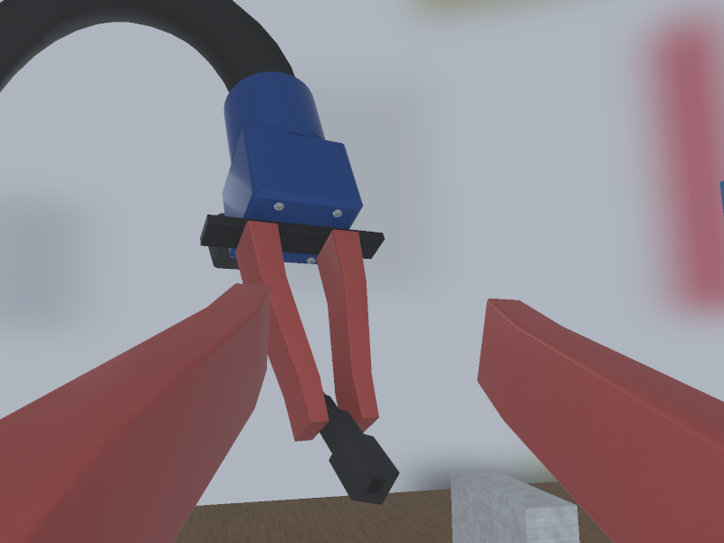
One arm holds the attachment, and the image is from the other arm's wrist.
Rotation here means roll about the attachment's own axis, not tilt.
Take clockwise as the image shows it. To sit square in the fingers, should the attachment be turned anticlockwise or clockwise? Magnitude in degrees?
18° anticlockwise
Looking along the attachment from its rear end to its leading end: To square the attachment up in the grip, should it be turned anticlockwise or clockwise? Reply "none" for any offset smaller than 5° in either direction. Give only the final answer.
clockwise
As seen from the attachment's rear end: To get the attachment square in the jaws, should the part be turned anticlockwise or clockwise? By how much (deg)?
18° clockwise
